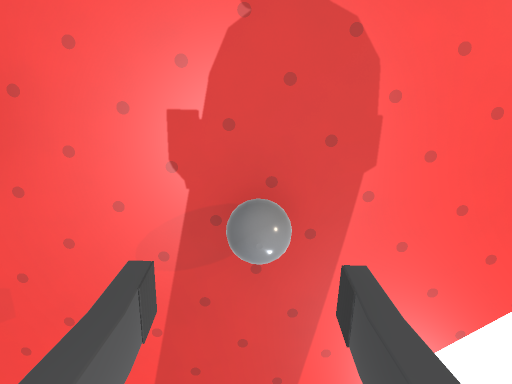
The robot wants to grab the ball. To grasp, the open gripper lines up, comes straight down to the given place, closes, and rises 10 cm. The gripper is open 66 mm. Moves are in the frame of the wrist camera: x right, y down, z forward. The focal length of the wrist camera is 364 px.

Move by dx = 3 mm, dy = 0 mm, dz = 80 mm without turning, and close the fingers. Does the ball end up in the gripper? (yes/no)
yes
